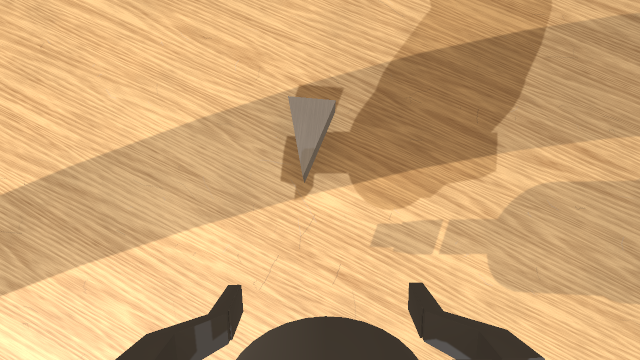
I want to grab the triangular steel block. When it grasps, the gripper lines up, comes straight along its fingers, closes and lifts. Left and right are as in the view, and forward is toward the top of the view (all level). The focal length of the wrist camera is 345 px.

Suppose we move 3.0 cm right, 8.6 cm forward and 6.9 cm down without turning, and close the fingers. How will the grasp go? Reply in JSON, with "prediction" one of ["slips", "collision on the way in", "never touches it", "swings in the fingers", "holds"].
{"prediction": "collision on the way in"}

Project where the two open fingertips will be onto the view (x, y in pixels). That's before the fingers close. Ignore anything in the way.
(312, 164) and (420, 162)

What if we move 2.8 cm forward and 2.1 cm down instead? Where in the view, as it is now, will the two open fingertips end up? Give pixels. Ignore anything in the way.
(253, 240) and (396, 238)

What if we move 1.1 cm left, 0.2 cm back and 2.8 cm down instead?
(234, 297) and (377, 295)

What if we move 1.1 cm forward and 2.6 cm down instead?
(254, 273) and (396, 271)

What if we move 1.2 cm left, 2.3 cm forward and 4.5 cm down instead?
(242, 250) and (369, 248)

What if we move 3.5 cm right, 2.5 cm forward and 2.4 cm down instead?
(317, 247) and (458, 245)

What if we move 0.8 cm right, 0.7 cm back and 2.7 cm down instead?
(268, 306) and (412, 305)

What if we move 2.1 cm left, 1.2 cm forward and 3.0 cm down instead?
(218, 270) and (357, 268)
